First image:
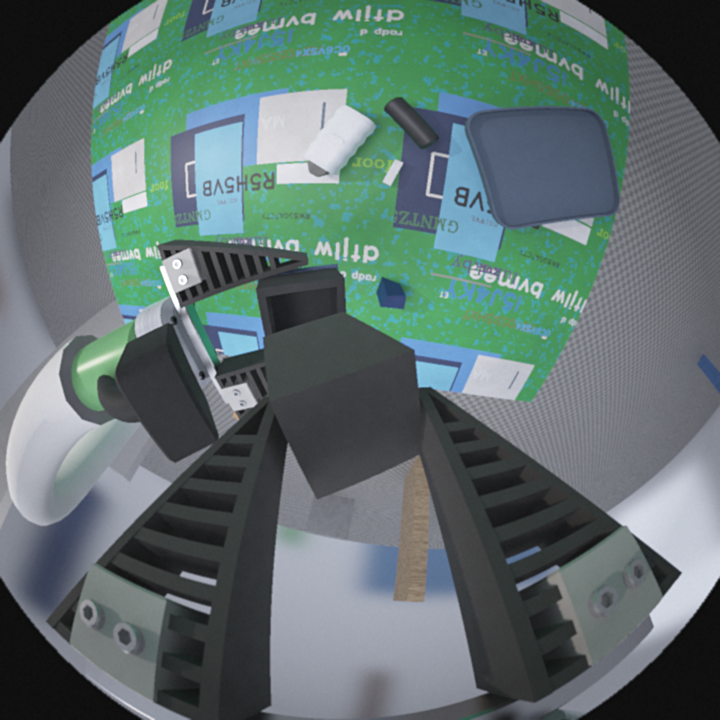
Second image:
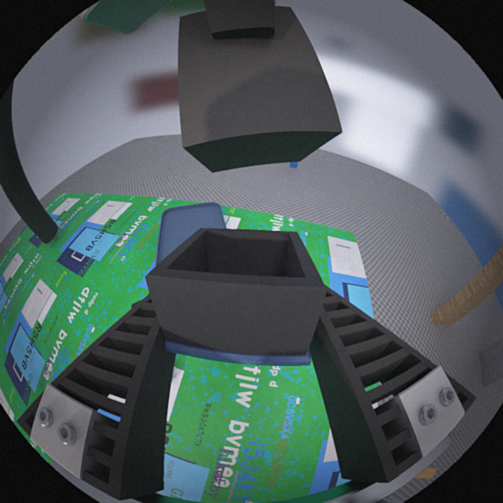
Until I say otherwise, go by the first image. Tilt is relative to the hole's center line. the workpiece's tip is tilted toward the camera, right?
no
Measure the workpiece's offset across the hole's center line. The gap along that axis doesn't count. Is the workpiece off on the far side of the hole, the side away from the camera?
Yes
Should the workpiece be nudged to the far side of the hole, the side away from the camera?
No
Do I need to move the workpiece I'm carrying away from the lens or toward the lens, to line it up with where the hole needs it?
I need to move it toward the lens.
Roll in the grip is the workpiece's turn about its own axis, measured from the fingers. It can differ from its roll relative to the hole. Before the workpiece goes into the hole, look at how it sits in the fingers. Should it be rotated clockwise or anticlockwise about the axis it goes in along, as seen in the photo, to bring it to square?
It should be rotated clockwise.
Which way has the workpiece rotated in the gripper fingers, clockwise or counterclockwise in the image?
Counterclockwise
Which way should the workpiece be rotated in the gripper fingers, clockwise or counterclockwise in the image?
Clockwise
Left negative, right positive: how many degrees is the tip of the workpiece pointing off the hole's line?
-7.3°
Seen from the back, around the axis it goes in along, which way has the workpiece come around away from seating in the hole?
Counterclockwise
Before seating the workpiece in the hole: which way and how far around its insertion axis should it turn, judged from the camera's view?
clockwise 6.8°
